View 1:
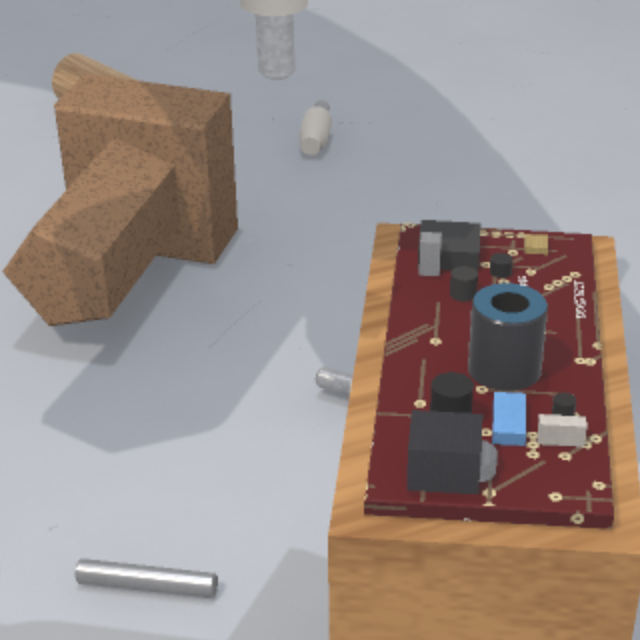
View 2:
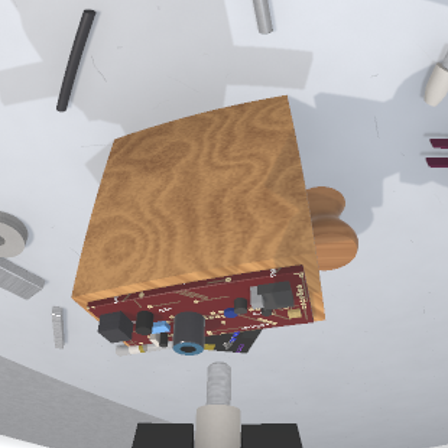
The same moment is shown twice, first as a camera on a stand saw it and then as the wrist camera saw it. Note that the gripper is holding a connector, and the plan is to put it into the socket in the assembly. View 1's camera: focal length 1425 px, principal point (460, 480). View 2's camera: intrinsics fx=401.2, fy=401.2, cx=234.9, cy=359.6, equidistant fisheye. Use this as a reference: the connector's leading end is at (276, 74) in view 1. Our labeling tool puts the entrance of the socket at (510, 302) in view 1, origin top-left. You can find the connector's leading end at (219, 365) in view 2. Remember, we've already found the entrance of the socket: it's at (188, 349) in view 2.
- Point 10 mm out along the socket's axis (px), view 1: (515, 243)
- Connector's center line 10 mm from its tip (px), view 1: (274, 9)
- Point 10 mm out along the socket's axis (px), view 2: (187, 375)
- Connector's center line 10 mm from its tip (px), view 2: (218, 406)
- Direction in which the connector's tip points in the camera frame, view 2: [0.01, -0.92, 0.39]
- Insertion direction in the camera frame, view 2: [-0.01, -0.92, 0.39]
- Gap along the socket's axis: 23.1 mm
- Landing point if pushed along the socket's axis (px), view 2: (220, 281)
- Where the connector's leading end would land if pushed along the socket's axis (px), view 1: (281, 212)
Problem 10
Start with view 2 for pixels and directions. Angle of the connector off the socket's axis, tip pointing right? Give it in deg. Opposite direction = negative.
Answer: 1
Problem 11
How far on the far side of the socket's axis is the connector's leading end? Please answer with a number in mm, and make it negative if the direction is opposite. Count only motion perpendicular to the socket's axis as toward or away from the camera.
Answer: -42.5
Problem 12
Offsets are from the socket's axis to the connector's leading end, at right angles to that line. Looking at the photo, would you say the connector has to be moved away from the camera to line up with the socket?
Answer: Yes
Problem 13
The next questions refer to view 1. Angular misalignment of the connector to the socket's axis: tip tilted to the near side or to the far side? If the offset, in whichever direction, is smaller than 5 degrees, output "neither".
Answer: neither
